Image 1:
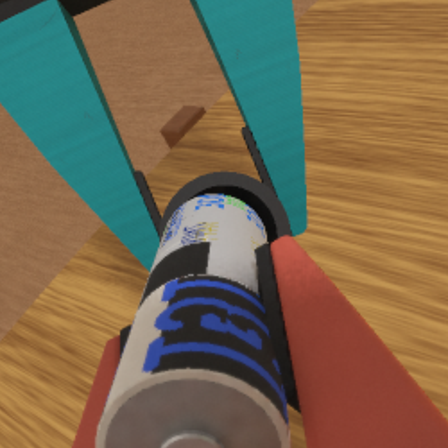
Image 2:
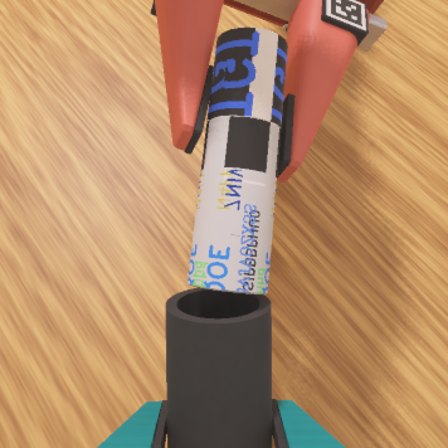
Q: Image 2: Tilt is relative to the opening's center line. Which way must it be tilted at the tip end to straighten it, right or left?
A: right
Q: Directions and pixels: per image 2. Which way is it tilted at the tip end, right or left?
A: left
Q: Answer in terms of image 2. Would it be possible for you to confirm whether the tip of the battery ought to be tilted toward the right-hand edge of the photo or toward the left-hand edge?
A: It ought to be tilted toward the right-hand edge.
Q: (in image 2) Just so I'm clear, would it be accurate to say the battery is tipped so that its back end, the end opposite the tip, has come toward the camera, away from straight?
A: No
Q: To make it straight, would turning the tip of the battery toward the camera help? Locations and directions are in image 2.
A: No
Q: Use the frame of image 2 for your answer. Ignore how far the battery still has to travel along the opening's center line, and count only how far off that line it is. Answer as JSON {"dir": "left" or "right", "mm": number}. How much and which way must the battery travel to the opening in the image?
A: {"dir": "left", "mm": 2}
